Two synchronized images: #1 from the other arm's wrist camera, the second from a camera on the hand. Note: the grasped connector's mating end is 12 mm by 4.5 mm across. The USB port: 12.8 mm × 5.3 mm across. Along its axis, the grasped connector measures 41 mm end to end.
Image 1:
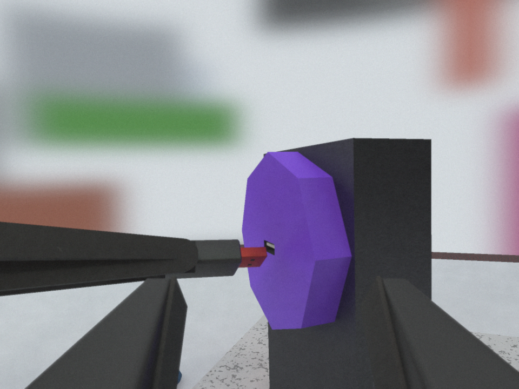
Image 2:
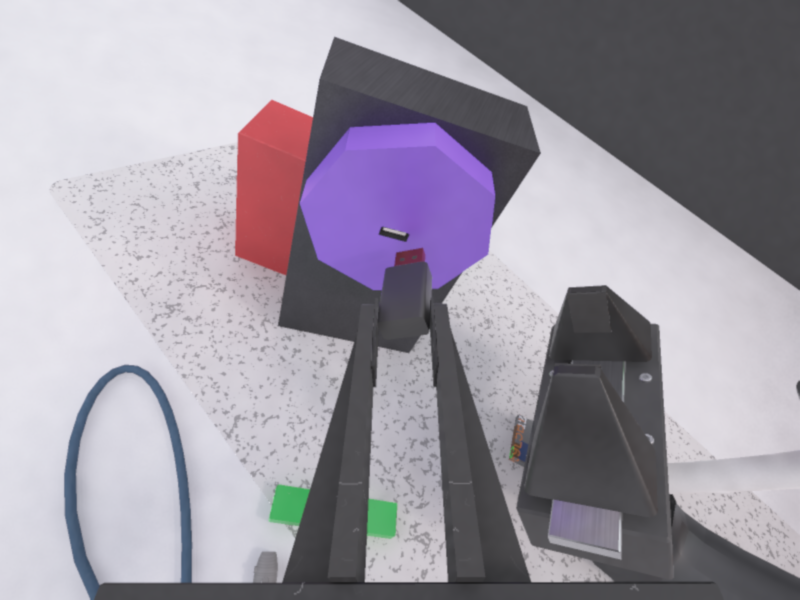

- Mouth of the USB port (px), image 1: (269,247)
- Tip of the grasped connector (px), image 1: (262,257)
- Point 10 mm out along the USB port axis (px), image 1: (248,249)
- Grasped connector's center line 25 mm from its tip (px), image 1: (206,259)
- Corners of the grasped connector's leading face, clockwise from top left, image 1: (265,246), (267,256), (260,267), (258,257)
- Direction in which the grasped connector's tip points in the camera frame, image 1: [0.95, 0.02, 0.30]
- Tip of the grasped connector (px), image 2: (410,253)
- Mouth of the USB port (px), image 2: (394,234)
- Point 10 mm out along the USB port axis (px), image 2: (392,251)
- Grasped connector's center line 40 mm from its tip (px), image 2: (403,326)
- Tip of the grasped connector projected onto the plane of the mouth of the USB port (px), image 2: (411,242)
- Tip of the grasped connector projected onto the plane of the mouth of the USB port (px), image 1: (276,255)

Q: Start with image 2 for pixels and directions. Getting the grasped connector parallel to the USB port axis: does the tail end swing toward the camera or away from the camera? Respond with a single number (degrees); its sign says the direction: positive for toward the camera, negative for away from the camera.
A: -4

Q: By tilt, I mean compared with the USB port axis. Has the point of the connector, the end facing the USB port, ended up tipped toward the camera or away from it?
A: Away from it

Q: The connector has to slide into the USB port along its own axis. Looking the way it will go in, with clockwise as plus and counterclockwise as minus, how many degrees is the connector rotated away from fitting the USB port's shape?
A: -35°

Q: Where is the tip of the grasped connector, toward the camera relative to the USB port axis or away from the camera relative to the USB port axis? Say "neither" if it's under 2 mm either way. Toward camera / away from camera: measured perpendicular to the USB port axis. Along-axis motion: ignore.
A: Away

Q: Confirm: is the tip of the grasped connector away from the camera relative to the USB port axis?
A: Yes

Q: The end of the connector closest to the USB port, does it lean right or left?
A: It leans right.

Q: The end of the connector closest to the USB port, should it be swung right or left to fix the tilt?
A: It should be swung left.

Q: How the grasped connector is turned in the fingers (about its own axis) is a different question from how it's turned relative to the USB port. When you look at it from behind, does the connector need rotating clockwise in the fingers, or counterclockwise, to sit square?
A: clockwise
